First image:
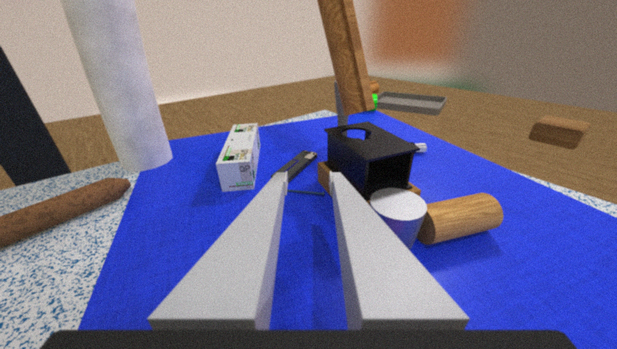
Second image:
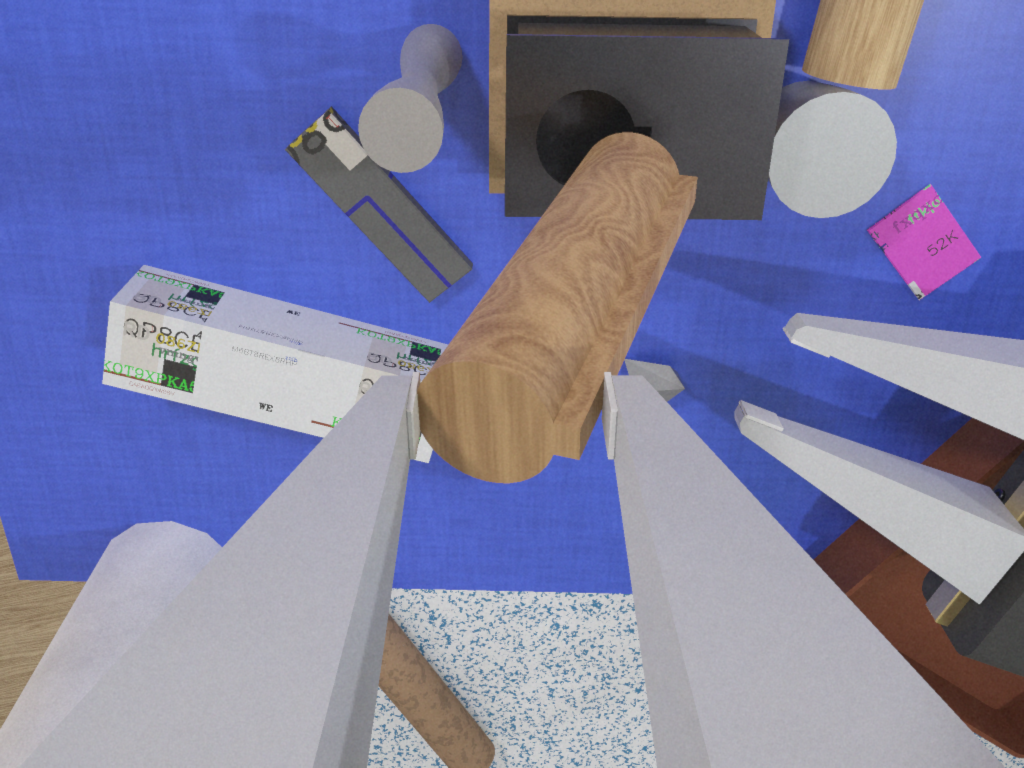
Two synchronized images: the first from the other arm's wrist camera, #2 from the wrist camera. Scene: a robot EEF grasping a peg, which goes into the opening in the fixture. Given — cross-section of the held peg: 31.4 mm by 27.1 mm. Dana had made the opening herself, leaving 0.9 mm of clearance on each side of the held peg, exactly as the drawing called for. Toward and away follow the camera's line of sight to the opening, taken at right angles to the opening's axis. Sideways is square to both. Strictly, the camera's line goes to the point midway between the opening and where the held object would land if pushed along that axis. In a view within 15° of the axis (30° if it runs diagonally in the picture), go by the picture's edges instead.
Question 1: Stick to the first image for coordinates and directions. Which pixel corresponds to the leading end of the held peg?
[359, 111]
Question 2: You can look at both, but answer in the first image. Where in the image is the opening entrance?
[356, 132]
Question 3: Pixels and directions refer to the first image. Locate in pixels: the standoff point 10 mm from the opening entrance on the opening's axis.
[356, 122]
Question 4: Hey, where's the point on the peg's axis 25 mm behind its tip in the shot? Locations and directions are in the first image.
[353, 82]
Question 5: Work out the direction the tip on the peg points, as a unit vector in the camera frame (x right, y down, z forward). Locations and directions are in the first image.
[0.27, 0.93, 0.24]
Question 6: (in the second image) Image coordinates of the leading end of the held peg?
[629, 181]
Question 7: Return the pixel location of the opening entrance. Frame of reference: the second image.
[586, 141]
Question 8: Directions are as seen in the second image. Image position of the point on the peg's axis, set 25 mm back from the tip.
[606, 221]
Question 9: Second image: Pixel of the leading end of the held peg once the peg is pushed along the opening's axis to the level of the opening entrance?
[620, 157]
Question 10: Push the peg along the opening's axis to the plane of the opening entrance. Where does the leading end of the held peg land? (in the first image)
[357, 136]
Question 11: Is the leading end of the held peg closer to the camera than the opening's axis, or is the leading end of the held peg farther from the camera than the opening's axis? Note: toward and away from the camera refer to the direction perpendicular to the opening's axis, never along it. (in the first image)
Closer
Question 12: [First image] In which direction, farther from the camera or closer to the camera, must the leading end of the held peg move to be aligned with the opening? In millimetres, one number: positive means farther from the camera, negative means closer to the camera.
11.2
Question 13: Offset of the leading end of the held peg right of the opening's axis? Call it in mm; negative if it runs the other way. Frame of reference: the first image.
1.7
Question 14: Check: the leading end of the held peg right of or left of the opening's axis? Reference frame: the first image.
Right
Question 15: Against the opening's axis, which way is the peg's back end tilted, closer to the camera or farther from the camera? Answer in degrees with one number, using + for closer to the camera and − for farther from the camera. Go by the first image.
-13
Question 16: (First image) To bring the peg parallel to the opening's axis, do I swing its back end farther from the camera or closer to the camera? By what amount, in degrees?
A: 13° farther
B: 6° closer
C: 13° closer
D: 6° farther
C
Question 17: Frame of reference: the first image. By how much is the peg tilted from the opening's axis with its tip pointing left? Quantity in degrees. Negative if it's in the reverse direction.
-16
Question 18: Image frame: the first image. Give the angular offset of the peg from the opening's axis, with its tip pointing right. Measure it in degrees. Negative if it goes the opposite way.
16
